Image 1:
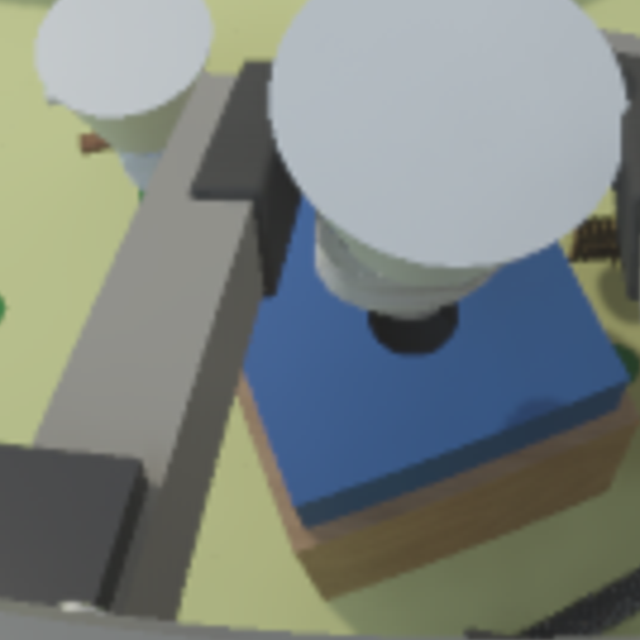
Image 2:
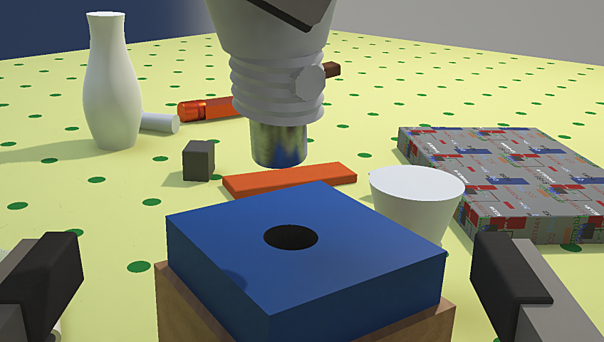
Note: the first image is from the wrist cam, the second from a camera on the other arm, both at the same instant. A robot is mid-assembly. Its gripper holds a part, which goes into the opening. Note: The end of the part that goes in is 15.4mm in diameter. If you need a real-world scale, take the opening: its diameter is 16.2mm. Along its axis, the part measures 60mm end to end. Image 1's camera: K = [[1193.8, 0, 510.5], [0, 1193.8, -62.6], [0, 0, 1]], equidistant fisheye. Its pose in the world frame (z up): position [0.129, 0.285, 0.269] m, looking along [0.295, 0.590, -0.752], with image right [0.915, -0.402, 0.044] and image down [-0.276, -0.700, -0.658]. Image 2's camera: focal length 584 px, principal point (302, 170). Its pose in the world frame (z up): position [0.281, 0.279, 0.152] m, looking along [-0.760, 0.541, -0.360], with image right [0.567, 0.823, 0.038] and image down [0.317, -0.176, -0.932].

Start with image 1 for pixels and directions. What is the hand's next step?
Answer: Tilt the part's upper end 6° left and 6° away from the camera, pivoting on its leading end. Shift the part 4 mm away from the camera. Then push it straight in.

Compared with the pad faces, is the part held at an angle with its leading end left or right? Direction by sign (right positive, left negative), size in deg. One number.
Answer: -9
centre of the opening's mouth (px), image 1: (413, 314)
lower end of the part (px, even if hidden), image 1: (407, 274)
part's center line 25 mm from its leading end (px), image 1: (422, 214)
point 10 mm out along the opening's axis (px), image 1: (411, 291)
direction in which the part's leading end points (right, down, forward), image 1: [-0.16, 0.58, 0.80]
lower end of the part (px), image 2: (279, 156)
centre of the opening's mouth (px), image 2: (290, 236)
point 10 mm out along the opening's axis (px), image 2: (291, 205)
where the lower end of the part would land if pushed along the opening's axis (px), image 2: (277, 237)
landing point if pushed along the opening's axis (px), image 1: (411, 334)

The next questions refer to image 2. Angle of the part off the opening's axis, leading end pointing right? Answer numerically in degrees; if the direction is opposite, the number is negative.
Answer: 4

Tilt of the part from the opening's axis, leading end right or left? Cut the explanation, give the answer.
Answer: right

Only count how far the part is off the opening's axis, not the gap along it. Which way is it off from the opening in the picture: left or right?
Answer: Left

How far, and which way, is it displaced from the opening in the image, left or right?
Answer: 4 mm left
